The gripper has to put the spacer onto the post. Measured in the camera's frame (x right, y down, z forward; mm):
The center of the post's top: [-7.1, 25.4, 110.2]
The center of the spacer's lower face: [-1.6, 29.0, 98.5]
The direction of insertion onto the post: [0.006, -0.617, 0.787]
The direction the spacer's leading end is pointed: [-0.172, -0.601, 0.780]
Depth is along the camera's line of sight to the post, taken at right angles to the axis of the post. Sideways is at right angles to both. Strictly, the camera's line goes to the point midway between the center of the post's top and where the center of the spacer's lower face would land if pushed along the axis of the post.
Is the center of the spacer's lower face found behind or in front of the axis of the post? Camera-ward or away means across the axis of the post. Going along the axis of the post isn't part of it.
in front
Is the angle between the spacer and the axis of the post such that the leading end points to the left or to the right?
left
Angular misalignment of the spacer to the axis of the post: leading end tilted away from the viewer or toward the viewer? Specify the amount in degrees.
away, 1 degree
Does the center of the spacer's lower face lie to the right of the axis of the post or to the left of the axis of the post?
right
